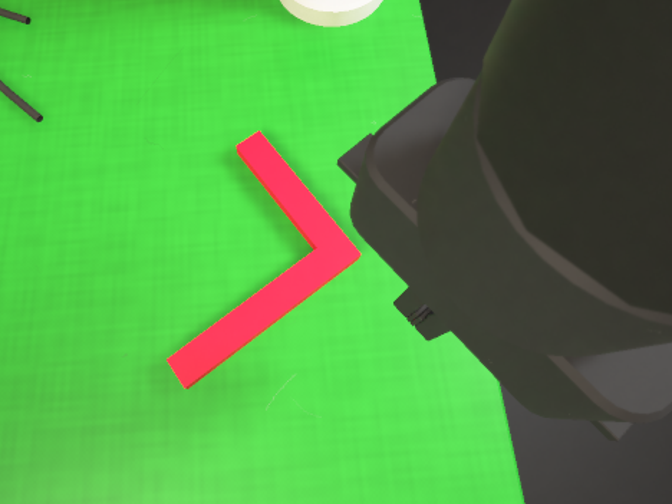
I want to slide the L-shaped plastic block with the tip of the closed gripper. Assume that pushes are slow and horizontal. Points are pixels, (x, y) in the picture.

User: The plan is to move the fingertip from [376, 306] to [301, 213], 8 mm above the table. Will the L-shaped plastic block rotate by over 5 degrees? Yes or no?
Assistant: Yes
